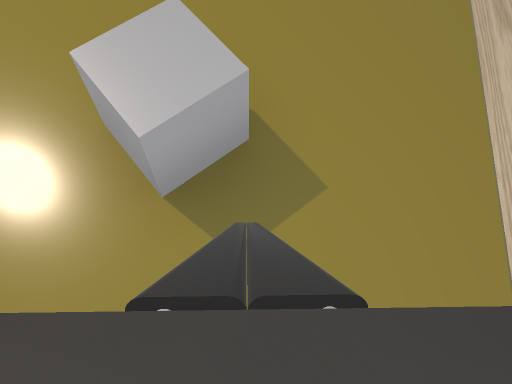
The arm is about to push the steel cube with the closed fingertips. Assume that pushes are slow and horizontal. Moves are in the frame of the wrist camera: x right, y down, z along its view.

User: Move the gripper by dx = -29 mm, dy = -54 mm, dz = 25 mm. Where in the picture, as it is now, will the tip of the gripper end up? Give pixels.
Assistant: (173, 89)

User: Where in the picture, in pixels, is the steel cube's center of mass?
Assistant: (168, 100)

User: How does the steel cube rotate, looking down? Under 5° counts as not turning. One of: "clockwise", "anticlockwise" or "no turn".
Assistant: no turn
